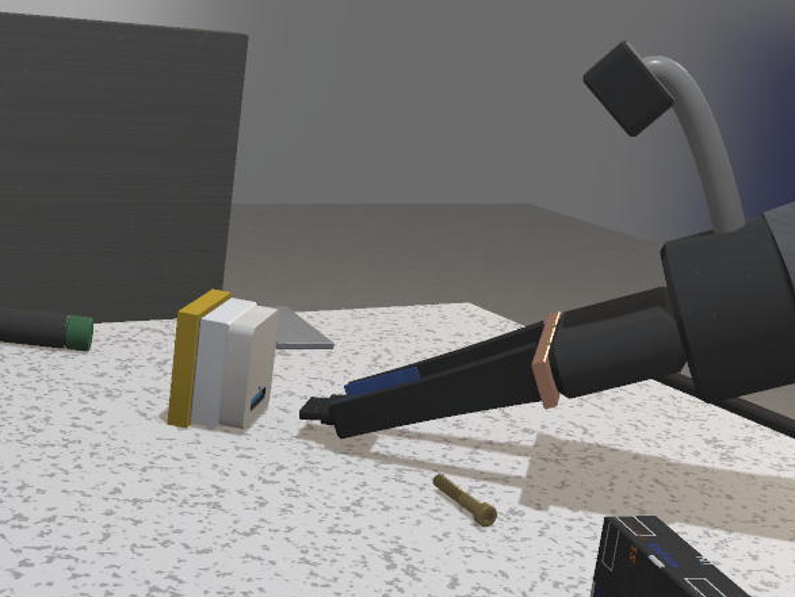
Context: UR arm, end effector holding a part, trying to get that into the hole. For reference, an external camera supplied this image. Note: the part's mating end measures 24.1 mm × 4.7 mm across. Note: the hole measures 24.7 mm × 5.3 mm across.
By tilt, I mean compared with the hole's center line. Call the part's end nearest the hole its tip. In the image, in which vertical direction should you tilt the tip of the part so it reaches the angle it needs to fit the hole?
Up
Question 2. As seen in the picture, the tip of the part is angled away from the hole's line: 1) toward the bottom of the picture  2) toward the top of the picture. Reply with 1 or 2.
1
